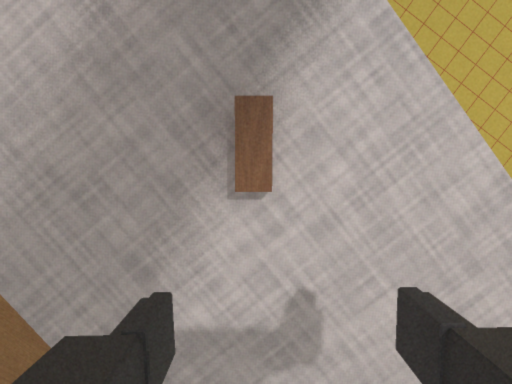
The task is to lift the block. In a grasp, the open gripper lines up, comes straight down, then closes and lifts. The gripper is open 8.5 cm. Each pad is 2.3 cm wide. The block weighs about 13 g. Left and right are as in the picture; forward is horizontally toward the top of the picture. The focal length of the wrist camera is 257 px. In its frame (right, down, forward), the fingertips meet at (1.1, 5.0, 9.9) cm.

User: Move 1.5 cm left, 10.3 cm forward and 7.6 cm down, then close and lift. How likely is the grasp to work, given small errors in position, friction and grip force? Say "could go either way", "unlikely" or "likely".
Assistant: likely
